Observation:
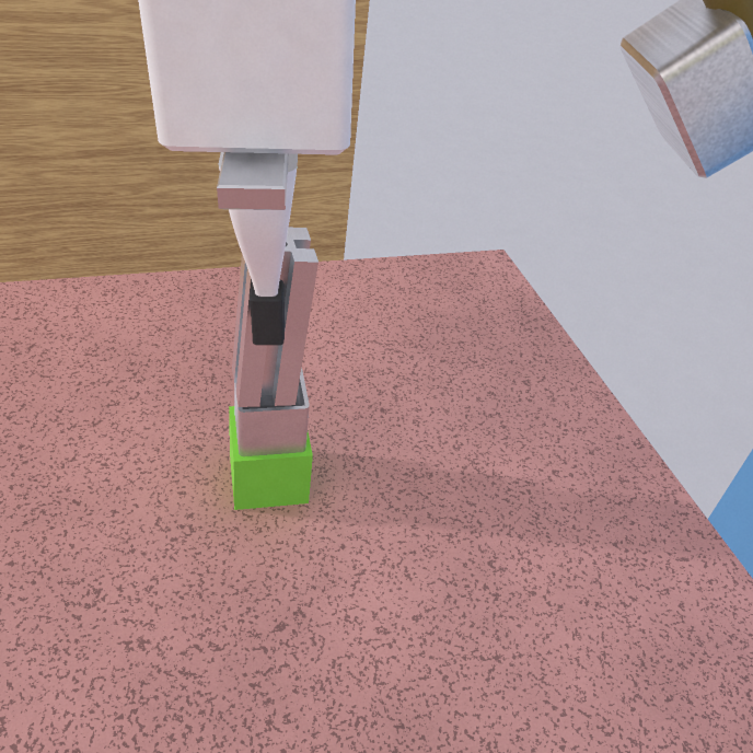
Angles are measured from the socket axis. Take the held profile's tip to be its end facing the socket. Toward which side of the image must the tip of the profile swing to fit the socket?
Right
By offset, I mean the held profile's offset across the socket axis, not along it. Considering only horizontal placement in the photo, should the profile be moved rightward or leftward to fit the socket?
It should be moved rightward.
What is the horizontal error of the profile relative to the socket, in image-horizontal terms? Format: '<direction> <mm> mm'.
left 3 mm
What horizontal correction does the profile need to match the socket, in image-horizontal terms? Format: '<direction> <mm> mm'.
right 3 mm
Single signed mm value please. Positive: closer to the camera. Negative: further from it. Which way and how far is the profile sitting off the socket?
2
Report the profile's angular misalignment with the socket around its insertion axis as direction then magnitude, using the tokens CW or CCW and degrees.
CCW 3
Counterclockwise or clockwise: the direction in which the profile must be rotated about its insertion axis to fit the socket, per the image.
clockwise
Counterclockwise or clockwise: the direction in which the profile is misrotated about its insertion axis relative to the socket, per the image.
counterclockwise
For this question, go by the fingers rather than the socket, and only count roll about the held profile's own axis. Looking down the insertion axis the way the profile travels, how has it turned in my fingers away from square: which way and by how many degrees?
Counterclockwise, 11 degrees
